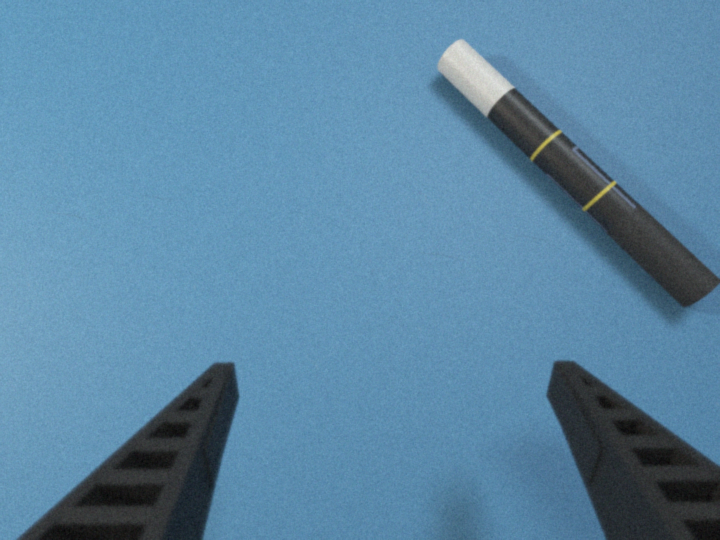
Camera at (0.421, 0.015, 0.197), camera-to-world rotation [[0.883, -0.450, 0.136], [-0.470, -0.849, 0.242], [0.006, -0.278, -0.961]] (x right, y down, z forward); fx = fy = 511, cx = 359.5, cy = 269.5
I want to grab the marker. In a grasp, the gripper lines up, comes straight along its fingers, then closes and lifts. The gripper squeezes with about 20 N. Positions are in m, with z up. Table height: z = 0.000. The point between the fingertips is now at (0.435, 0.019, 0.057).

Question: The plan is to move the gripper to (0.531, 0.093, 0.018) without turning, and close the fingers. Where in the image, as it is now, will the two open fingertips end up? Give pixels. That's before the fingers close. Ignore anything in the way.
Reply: (402, 107) and (610, 106)

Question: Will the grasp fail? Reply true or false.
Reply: true

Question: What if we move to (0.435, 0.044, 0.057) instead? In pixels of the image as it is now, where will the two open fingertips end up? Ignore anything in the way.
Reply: (199, 297) and (498, 296)

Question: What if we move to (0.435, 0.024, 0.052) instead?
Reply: (234, 365) and (532, 364)

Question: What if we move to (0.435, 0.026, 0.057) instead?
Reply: (226, 356) and (535, 355)

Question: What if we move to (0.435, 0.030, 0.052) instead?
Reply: (224, 345) and (521, 344)

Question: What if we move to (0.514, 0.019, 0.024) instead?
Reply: (463, 278) and (702, 278)

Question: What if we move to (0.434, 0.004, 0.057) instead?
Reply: (256, 431) and (577, 429)
